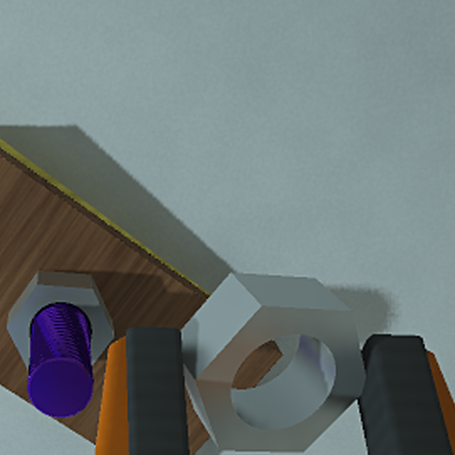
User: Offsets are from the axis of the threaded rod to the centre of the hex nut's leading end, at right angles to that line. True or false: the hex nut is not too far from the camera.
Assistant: True

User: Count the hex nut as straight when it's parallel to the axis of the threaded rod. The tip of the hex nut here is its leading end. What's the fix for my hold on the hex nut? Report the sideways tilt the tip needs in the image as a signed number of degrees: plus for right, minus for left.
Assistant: 9.0°

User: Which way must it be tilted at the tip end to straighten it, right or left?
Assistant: right

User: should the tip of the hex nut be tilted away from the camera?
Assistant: yes

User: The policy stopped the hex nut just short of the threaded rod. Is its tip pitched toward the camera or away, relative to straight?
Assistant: Its tip is pitched toward the camera.

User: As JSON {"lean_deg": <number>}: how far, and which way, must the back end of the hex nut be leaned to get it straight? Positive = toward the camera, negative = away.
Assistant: {"lean_deg": 7.9}

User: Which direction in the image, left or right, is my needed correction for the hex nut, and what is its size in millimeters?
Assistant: Left, 28.7 mm
